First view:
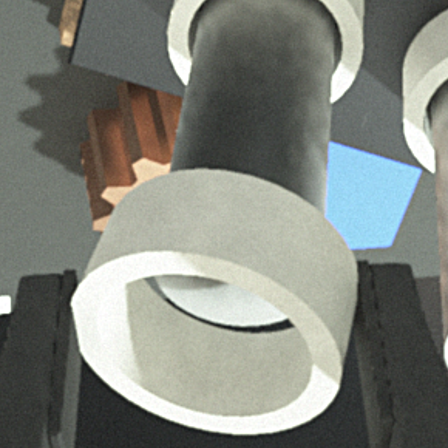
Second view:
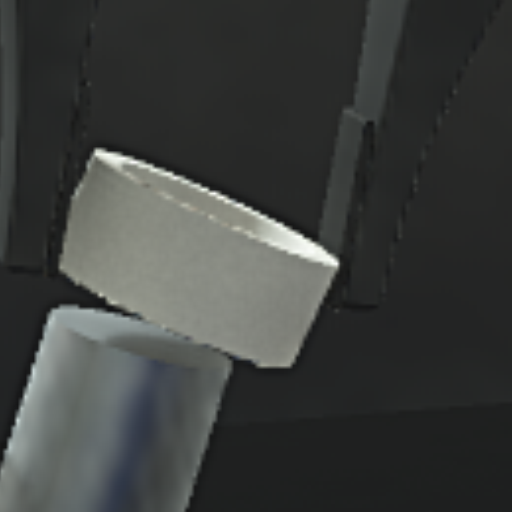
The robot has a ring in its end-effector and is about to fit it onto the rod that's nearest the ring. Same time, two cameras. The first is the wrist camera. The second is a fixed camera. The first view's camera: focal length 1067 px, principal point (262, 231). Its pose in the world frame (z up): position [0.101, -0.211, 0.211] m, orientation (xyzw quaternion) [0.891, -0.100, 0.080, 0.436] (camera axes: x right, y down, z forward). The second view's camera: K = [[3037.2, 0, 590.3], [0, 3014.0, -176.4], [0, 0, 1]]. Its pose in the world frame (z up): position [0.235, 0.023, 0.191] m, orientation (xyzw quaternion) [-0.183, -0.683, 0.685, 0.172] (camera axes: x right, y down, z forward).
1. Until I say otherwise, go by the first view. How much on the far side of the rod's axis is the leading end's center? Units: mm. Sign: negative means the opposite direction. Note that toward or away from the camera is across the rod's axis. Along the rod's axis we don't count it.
-6
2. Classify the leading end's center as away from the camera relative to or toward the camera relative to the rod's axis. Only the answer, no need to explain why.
Toward
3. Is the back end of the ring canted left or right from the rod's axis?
Left
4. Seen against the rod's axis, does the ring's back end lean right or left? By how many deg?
Left, 8°
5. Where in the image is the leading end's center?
(231, 265)
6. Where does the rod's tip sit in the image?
(237, 270)
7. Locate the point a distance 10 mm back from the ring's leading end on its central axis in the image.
(211, 326)
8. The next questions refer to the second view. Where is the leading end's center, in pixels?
(168, 310)
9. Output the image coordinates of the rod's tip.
(141, 337)
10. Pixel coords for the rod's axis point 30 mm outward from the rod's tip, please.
(216, 103)
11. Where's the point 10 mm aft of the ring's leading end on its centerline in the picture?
(204, 235)
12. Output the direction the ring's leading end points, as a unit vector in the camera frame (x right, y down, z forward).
[-0.42, 0.90, -0.07]
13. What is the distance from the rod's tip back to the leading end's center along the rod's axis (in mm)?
5 mm
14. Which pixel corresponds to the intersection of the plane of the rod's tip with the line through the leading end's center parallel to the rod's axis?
(155, 351)
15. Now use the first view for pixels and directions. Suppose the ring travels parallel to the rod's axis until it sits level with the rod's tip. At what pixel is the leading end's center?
(235, 236)
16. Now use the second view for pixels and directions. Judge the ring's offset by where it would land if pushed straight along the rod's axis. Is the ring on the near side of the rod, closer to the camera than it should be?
Yes
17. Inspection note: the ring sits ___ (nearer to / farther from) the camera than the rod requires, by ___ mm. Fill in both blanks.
Nearer to, 6 mm
